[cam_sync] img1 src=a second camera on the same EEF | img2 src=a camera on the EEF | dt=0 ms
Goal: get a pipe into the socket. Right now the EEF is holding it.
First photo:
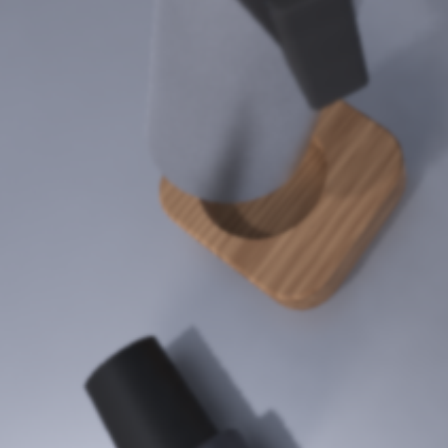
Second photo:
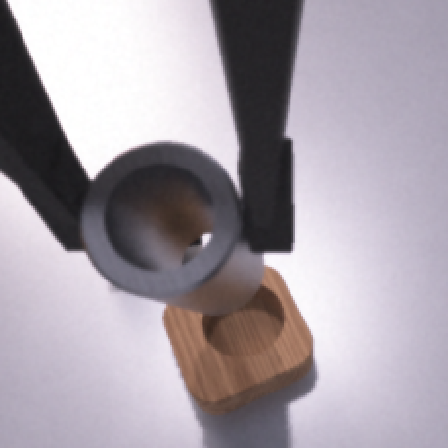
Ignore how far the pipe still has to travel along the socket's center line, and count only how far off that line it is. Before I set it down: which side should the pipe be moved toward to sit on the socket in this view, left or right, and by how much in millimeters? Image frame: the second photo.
Right, 5 millimeters

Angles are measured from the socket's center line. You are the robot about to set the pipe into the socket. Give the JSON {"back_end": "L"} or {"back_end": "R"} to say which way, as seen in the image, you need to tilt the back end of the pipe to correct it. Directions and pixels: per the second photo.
{"back_end": "R"}

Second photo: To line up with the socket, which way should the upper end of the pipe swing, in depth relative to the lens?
Away from the lens

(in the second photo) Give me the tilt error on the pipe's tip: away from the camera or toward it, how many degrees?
Away from the camera, 20°

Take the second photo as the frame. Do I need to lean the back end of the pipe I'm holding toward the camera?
No.
